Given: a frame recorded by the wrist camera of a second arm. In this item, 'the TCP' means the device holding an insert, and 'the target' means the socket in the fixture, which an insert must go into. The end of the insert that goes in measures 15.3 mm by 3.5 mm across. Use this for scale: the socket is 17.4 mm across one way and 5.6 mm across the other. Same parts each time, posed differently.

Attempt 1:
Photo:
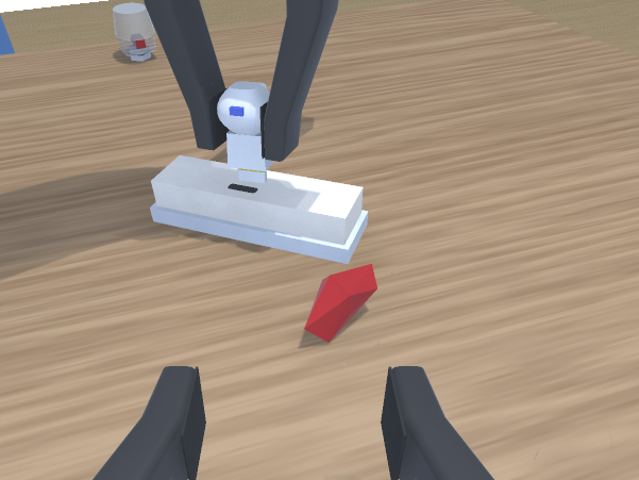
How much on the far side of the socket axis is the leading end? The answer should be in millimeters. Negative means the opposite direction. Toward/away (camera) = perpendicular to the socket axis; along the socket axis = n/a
-10.8
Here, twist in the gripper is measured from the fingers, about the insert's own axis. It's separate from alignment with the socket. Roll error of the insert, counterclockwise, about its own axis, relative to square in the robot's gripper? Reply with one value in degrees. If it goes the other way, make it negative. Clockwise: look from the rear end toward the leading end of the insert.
+4
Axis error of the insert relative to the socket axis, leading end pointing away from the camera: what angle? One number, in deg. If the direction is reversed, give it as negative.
-4
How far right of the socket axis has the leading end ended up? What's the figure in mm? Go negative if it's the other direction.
+5.8
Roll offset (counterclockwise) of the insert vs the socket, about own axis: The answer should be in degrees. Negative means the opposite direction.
+5
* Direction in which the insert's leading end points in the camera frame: [0.03, 0.78, 0.63]

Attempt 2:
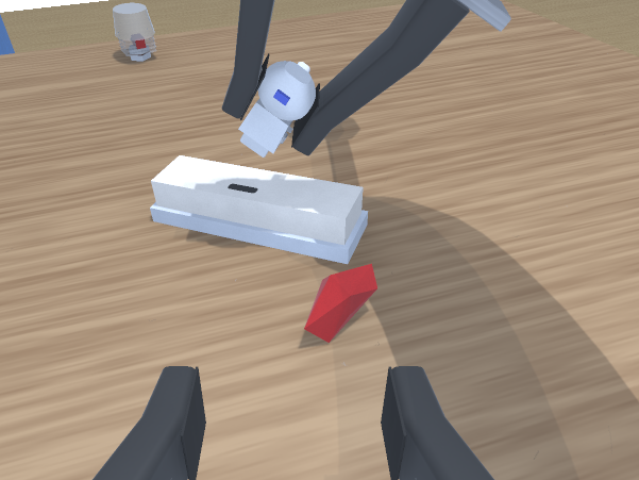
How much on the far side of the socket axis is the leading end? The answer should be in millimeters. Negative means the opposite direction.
-3.7
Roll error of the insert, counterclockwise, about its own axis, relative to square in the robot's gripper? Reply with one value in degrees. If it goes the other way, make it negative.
-13
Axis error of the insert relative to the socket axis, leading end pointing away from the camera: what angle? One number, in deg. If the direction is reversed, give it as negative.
+17
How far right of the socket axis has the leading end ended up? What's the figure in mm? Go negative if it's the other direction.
+7.5
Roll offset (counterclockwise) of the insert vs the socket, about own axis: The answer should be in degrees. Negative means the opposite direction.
+5
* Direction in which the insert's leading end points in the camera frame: [-0.48, 0.49, 0.72]

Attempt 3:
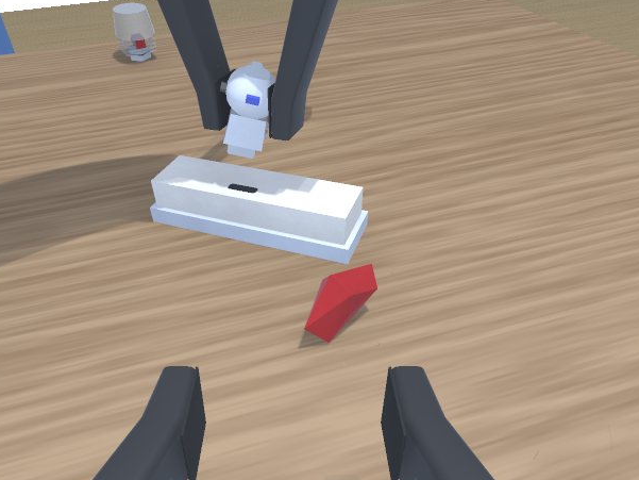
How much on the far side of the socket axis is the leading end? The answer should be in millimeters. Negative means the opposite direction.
+13.5
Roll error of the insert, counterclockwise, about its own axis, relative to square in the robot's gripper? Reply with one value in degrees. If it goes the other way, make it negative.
+21
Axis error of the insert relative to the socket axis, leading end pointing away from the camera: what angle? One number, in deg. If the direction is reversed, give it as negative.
+9
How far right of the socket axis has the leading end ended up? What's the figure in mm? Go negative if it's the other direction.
+0.9
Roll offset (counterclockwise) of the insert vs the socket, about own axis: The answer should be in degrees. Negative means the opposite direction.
+22
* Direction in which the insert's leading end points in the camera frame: [-0.24, 0.62, 0.75]

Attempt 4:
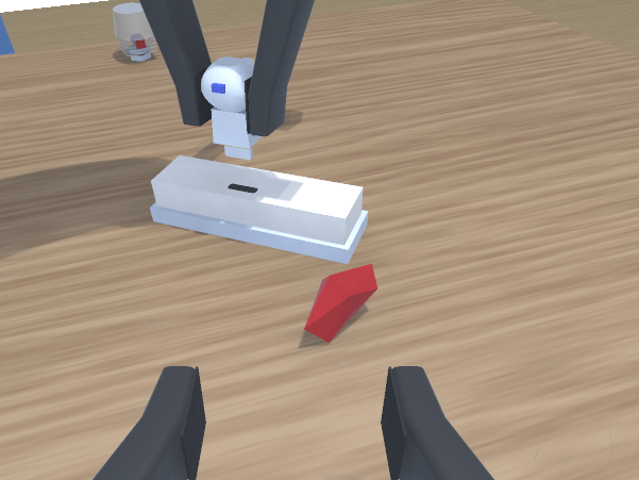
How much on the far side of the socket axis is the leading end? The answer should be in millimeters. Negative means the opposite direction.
0.0
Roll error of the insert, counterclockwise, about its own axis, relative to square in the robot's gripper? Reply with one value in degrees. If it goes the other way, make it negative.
0
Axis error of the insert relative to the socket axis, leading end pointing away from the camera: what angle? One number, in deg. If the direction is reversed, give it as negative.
0
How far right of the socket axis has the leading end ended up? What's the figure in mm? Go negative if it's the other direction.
0.0
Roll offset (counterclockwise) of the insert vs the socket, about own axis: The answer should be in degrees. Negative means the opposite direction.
0
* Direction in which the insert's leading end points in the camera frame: [0.03, 0.73, 0.68]

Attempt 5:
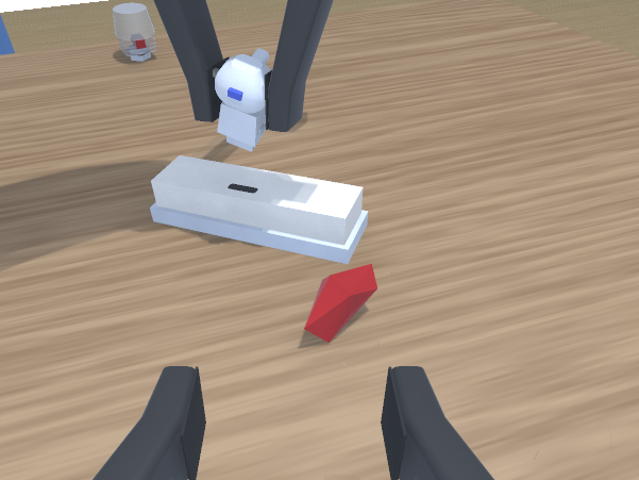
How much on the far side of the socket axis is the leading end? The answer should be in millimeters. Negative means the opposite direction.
+2.3
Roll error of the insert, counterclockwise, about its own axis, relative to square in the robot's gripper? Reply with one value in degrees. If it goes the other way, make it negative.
-2
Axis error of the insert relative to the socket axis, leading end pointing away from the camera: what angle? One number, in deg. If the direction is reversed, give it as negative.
+18
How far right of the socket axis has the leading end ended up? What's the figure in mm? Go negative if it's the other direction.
+1.3
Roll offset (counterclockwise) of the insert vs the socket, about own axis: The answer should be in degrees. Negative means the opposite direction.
+2
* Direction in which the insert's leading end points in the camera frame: [-0.15, 0.49, 0.86]

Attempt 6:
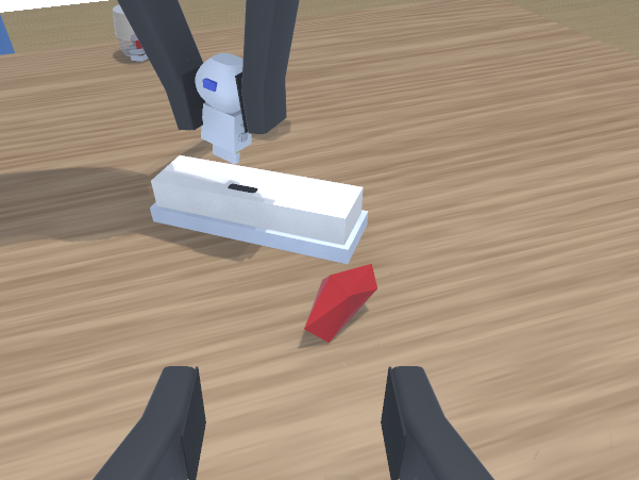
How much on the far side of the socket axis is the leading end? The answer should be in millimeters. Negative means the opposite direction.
-12.4
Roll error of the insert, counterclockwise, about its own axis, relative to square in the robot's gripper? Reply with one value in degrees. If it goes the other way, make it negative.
-8
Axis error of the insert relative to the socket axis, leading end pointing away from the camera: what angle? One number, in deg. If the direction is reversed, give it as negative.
+3
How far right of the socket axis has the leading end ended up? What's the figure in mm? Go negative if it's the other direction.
-6.9
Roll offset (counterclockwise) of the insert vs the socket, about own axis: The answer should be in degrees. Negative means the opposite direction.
-12
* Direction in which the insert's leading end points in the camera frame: [-0.11, 0.71, 0.70]

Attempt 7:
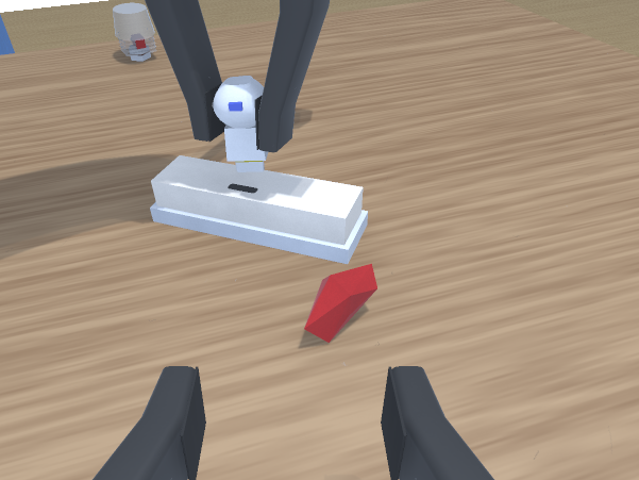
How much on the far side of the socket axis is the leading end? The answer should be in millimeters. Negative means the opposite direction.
+2.9
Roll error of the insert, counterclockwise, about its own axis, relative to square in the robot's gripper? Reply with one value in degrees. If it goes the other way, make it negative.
+16
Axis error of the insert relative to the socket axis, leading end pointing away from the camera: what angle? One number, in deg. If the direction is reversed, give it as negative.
-1
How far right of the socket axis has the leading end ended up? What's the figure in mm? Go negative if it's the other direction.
+5.4
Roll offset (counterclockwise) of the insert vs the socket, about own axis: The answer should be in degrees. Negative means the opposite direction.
+15
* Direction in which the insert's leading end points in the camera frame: [0.07, 0.74, 0.67]

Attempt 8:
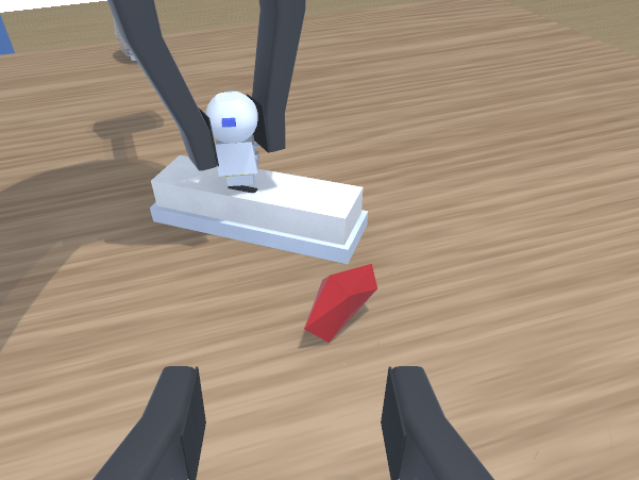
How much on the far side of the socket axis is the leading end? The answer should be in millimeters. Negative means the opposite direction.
+0.3
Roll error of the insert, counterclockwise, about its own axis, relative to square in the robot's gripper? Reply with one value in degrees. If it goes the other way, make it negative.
-23
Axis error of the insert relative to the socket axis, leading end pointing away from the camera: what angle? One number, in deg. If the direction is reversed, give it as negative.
-1
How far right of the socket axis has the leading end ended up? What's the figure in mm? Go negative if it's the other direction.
-0.6
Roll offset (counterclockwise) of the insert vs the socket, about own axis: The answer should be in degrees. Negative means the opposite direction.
+23
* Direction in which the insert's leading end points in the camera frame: [0.06, 0.74, 0.67]
